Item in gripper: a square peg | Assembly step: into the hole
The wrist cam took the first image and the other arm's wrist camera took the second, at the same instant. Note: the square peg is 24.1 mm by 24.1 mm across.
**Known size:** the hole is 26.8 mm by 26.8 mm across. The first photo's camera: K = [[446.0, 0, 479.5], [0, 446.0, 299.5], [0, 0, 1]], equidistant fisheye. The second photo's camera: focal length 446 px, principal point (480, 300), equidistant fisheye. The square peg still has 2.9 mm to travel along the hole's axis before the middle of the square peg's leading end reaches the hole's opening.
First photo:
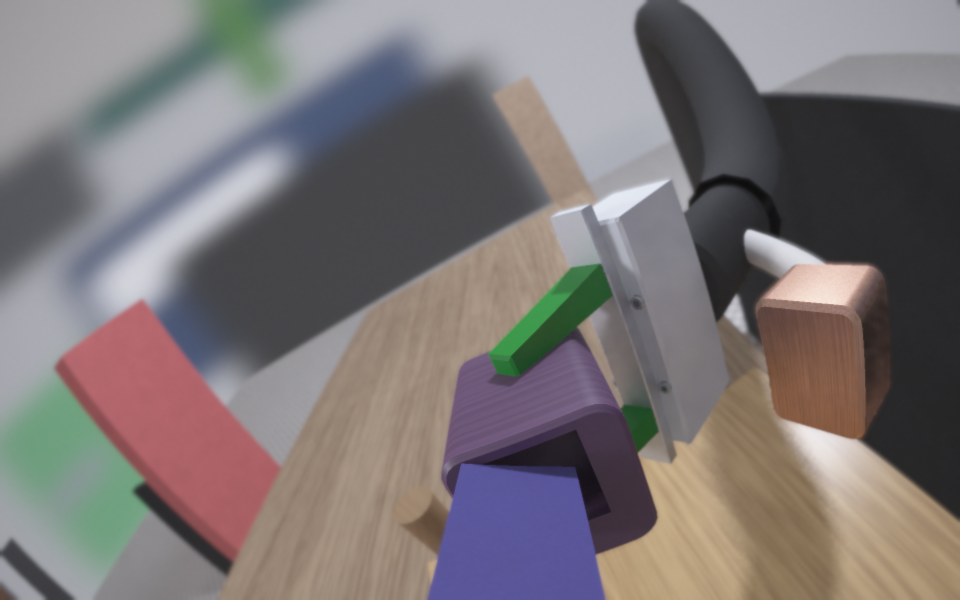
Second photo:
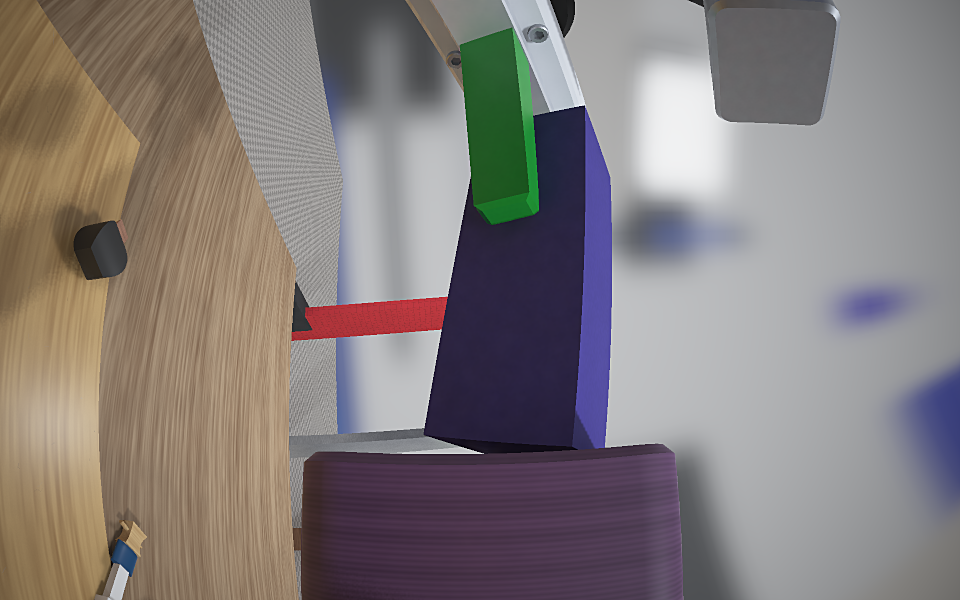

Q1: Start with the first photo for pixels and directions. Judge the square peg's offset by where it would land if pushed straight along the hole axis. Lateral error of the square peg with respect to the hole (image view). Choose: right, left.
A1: Left
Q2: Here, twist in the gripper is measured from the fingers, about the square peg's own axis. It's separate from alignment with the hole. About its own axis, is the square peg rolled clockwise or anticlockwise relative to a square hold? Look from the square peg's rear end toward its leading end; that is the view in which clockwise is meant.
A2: clockwise
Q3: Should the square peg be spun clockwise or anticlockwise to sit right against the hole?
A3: anticlockwise
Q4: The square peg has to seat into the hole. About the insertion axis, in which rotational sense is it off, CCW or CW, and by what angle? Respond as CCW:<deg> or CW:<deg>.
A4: CW:25
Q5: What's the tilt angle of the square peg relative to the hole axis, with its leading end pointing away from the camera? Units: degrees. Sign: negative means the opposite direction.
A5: +9
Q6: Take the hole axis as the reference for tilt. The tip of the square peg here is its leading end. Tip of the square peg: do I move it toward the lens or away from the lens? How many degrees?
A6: Toward the lens, 9°
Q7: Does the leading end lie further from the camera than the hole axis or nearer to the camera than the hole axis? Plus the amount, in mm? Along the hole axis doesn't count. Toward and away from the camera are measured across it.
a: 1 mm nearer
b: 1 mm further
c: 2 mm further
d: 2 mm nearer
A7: c
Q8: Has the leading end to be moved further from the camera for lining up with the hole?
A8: no
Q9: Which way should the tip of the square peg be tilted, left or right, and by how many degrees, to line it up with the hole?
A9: Left, 2 degrees
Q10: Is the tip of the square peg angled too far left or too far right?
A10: Too far right
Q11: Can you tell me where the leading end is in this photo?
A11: (515, 511)
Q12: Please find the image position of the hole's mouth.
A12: (539, 495)
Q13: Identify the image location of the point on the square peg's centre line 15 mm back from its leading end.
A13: (515, 554)
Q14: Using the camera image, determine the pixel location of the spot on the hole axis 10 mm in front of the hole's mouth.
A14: (542, 525)
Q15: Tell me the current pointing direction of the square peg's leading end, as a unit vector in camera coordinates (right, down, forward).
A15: [0.08, -0.13, 0.99]
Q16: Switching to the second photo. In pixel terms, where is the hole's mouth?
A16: (525, 465)
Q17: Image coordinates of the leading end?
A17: (520, 451)
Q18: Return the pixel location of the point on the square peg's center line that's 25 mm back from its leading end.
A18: (535, 316)
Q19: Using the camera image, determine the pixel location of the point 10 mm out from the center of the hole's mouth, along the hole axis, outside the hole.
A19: (522, 404)
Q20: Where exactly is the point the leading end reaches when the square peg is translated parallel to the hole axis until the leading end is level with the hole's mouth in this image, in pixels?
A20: (521, 468)
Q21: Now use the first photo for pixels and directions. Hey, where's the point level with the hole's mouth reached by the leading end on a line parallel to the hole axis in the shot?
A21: (515, 503)
